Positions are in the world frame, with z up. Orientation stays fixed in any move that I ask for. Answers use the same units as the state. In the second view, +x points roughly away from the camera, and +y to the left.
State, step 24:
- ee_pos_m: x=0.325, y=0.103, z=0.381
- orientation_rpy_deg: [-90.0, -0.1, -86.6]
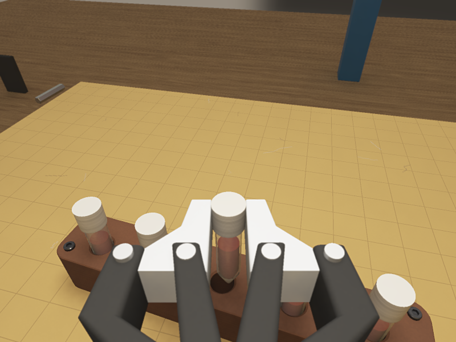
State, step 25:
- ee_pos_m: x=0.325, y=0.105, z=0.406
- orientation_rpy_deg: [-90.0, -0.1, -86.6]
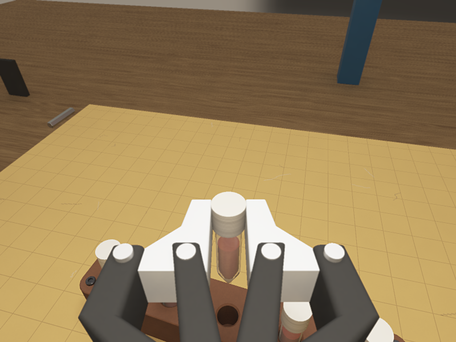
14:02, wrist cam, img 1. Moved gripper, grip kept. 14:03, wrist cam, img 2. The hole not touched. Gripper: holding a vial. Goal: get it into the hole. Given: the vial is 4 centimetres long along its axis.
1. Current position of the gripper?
x=0.325, y=0.105, z=0.406

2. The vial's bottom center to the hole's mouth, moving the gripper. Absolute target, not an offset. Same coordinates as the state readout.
x=0.324, y=0.105, z=0.381

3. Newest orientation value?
[-90.0, -0.1, -86.6]
